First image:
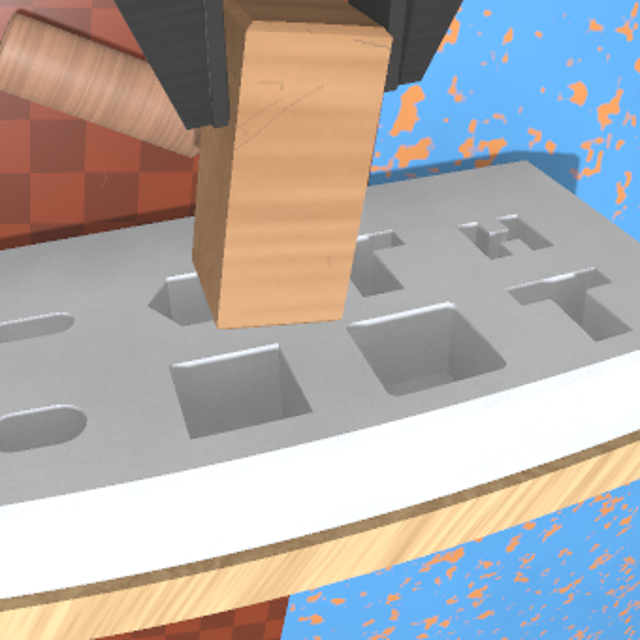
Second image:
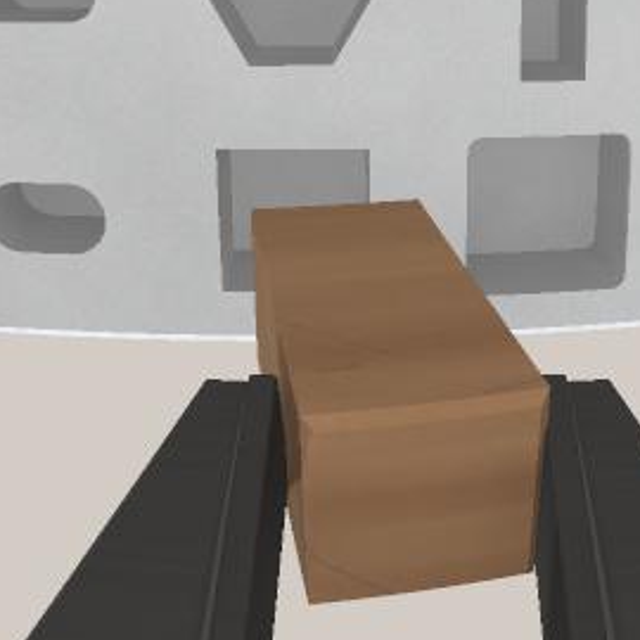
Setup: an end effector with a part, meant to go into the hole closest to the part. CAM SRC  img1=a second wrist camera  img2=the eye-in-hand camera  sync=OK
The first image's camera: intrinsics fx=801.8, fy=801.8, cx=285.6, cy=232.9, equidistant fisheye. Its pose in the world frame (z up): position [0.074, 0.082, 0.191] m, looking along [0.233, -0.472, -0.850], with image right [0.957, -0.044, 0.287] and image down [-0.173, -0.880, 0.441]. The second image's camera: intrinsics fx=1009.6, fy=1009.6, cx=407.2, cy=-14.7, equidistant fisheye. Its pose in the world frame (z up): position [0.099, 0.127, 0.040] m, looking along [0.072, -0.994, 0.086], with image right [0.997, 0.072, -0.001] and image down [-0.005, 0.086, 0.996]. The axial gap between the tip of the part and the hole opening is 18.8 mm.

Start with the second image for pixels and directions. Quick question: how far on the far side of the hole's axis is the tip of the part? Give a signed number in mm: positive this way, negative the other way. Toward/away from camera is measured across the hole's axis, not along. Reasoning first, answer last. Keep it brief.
The second image: tip at [335, 277], hole at [294, 222]
The first image: tip at [263, 293], hole at [237, 388]
Let g be the gap along the axis, d the offset away from the second image's camera, and s the offset to the right in the second image
s ≈ 5.6 mm
In the second image it looks 6.1 mm out along the axis: 0.32 g + 0.95 d - 0.06 s = 6.1
In the first image it looks 14.7 mm out along the axis: 0.78 g - 0.63 d + 0.07 s = 14.7
Solving: g = 18.7 mm, d = 0.5 mm
So: 0.5
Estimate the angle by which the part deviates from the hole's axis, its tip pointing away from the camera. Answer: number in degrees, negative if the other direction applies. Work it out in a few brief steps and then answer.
Tip at [335, 277]
30 mm back along its center line: [386, 406]
If it were straight, that would be at [336, 394]
The difference has a component of 12.5 px further from the camera
At about 9.26 px/mm, that's 12.5 / 9.26 = 1.3 mm
Its rear end leans asin(1.3 / 30) = 2° that way, so its tip points nearer to the camera
So: -2
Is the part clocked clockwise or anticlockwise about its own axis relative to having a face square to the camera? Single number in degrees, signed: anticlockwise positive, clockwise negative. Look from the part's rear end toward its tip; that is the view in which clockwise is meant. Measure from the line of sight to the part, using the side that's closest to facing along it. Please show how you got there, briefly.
Across its tip, its midline runs from [262, 282] to [406, 272]
Square to the camera, that would run from [266, 302] to [403, 251]
So it's rolled about 18° clockwise
So: -18
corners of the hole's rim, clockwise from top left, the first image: [168, 365], [278, 343], [313, 412], [190, 439]
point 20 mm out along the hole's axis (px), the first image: [227, 291]
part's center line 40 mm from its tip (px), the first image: [293, 52]
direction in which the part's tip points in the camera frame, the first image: [-0.12, 0.87, 0.48]
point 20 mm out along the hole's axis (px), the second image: [288, 274]
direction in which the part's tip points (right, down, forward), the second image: [-0.22, -0.14, 0.96]
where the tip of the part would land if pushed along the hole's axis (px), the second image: [334, 228]
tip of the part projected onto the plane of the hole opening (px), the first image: [269, 384]
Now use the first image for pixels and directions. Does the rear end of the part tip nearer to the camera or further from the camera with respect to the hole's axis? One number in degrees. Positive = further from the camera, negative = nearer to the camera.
-1
